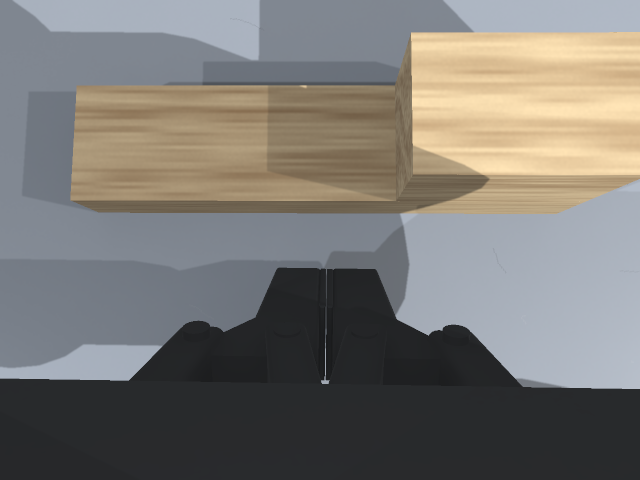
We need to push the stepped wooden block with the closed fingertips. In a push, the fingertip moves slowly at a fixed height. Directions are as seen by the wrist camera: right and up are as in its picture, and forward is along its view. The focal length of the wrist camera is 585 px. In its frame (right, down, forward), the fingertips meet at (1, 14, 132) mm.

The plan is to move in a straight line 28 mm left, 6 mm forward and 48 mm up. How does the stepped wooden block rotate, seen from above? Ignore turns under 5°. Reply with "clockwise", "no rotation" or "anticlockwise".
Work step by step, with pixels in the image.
The push goes from (326, 302) to (207, 96).
In the image, it goes mostly up.
The center of mass is at (384, 143). Projected to the push's height, it's at (381, 152).
The push's line passes left of the center of mass.
Pushing up, left of the center of mass, turns it clockwise.
Answer: clockwise

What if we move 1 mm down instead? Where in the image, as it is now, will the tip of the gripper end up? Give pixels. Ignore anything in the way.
(326, 307)
